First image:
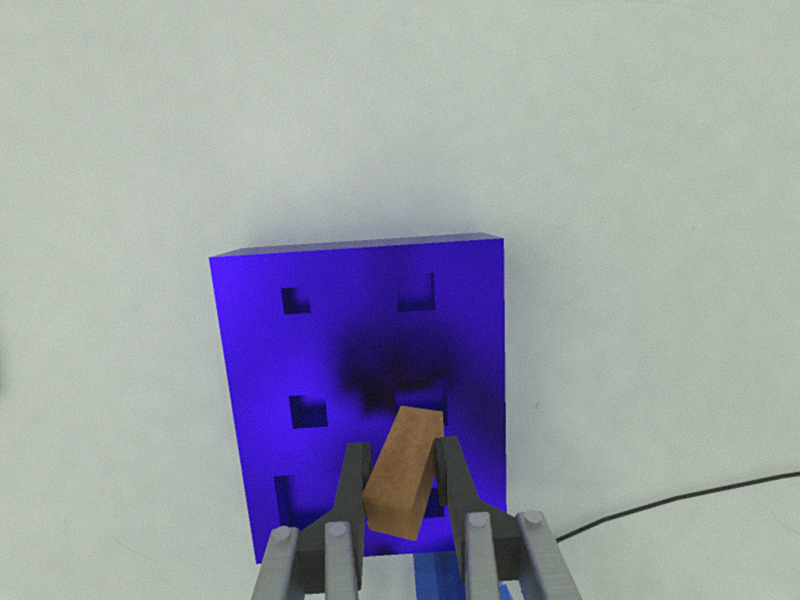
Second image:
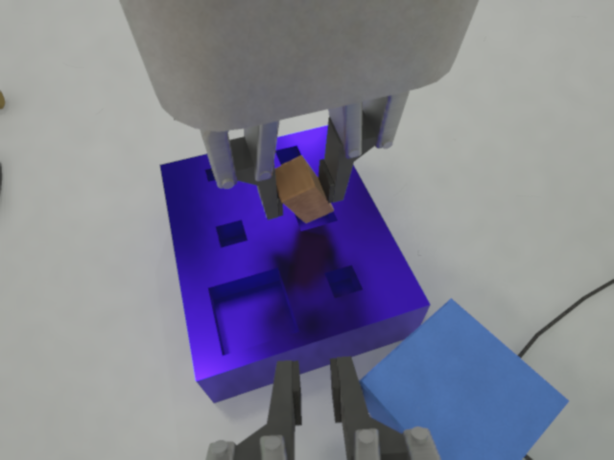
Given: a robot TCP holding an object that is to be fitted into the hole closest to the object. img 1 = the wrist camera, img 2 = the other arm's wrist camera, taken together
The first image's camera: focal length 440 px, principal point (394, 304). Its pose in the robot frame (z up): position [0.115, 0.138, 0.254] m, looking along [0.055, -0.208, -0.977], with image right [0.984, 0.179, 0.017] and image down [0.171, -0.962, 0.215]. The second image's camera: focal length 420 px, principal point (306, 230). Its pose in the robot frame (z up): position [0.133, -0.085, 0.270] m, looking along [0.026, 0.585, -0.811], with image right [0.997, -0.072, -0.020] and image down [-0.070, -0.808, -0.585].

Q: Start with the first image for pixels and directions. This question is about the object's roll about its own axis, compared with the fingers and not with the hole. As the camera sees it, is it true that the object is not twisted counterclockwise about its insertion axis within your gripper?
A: No

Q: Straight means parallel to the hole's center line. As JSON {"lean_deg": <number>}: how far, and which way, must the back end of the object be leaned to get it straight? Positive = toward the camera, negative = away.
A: {"lean_deg": 15.7}

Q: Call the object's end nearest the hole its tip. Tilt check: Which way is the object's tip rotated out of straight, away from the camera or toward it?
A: The tip is rotated 15.7° toward the camera.

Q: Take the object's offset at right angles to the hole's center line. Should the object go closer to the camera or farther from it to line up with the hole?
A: Closer

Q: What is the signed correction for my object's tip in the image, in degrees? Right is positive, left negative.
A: -22.0°

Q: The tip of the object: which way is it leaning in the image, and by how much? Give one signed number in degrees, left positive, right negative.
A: -22.0°
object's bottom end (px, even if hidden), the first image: (423, 423)
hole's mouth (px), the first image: (421, 403)
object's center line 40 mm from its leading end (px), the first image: (391, 511)
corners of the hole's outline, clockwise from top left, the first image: (394, 381), (446, 378), (448, 425), (397, 429)
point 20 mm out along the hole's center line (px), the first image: (425, 427)
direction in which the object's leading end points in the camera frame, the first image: [0.31, -0.50, 0.81]
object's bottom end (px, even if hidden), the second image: (314, 204)
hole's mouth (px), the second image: (313, 211)
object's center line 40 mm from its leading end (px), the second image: (293, 180)
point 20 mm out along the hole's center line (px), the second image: (313, 187)
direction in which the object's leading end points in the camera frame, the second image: [0.26, 0.21, 0.94]
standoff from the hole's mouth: 10.4 mm
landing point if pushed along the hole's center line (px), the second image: (314, 215)
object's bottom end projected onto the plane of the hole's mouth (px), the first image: (421, 411)
